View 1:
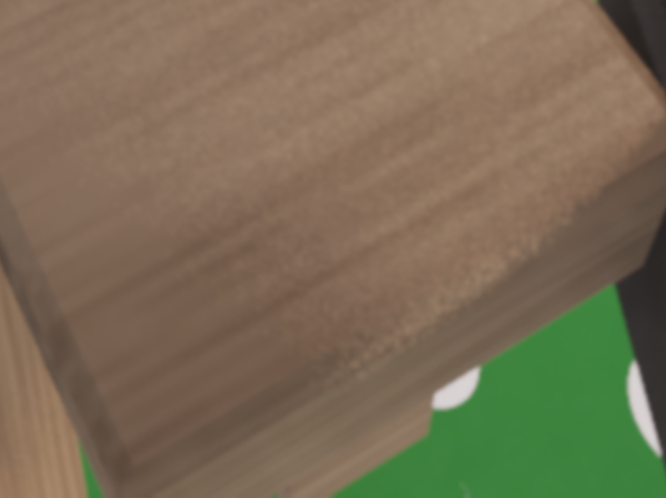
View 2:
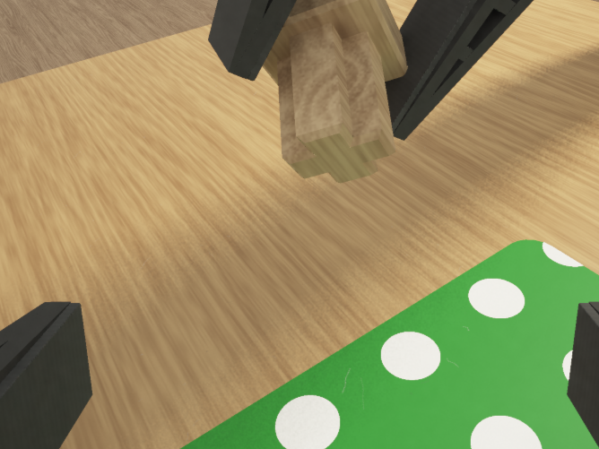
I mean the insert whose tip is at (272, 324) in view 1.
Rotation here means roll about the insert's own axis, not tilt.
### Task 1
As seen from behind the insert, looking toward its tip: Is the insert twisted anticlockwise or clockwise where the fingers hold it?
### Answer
Anticlockwise
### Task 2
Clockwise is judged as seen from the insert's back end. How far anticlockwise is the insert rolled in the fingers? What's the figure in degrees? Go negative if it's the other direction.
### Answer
29
